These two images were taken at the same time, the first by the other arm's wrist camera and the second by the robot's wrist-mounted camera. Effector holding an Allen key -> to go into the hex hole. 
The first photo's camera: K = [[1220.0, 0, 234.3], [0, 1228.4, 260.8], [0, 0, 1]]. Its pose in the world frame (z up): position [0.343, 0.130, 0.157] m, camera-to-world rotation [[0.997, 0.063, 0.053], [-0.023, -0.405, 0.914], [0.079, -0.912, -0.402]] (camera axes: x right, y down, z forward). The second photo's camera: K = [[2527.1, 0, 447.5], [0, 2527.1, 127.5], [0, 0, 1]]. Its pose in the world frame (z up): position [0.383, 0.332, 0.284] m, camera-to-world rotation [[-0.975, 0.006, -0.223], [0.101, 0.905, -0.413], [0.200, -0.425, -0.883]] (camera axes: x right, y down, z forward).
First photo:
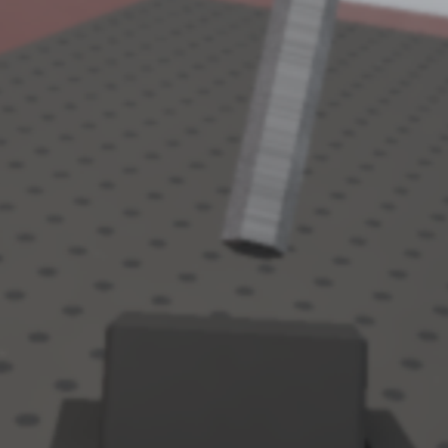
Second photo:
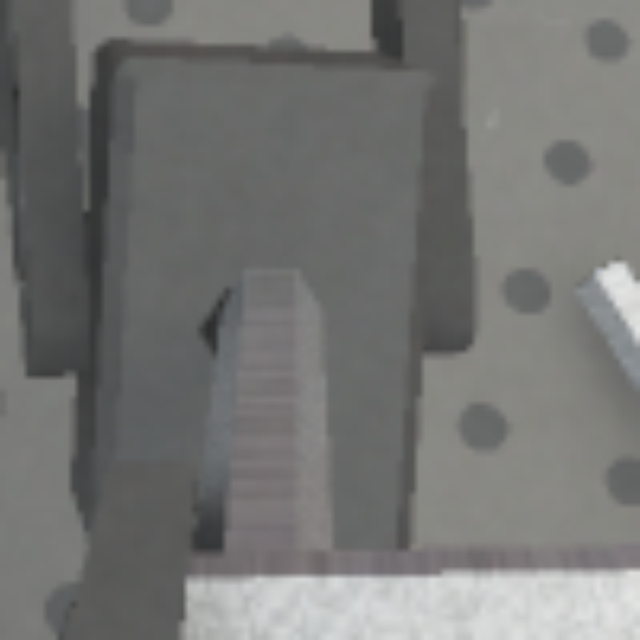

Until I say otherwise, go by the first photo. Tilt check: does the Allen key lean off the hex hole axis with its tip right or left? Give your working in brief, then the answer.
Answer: Tip at [252, 251]
20 mm back along its center line: [286, 93]
If it were straight, that would be at [261, 86]
The difference has a component of 25.9 px right
At about 8.28 px/mm, that's 25.9 / 8.28 = 3.1 mm
Its rear end leans asin(3.1 / 20) = 9° that way, so its tip points left
So: left
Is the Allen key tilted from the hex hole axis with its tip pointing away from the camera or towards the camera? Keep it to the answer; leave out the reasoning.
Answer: towards
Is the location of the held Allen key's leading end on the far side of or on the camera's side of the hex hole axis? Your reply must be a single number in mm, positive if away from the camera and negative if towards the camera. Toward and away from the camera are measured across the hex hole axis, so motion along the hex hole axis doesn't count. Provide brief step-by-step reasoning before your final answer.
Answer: The first photo: tip at [252, 251], hex hole at [249, 332]
The second photo: tip at [271, 309], hex hole at [248, 331]
Let g be the gap along the axis, d the offset away from the first photo's camera, and s the offset to the right in the first photo
s ≈ -0.2 mm
In the first photo it looks 9.5 mm out along the axis: 1.0 g - 0.07 d = 9.5
In the second photo it looks -0.2 mm out along the axis: 0.24 g + 0.72 d - 0.65 s = -0.2
Solving: g = 9.3 mm, d = -3.5 mm
So: -3.5
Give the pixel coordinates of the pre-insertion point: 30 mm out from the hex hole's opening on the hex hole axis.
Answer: [262, 88]
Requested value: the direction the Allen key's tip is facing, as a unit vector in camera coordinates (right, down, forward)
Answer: [-0.21, 0.96, -0.20]
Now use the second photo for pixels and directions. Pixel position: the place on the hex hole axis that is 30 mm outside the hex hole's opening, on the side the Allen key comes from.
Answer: [310, 410]
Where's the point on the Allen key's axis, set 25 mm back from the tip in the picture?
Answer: [268, 398]
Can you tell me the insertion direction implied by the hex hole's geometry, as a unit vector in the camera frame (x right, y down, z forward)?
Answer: [-0.22, -0.11, 0.97]
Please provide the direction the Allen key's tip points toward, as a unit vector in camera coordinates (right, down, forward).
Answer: [-0.06, -0.17, 0.98]
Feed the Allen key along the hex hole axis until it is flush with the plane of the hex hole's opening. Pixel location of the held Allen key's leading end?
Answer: [253, 289]
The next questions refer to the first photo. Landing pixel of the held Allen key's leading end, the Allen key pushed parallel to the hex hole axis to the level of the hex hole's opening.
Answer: [248, 330]
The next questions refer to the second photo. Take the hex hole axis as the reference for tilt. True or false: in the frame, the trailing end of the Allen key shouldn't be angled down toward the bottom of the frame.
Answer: True
